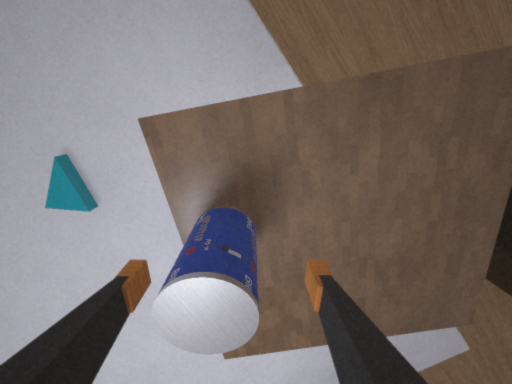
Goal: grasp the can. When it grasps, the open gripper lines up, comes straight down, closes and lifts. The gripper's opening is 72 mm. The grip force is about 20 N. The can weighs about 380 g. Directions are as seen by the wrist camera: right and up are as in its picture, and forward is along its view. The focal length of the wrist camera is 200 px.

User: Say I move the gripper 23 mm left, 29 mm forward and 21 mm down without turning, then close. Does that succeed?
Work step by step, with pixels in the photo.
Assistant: Open fingertips: (137, 286) and (256, 286)
Their height above the table: 115 mm
Way in: clear.
Between the pads: nothing. They close 5 mm short of it.
Answer: No
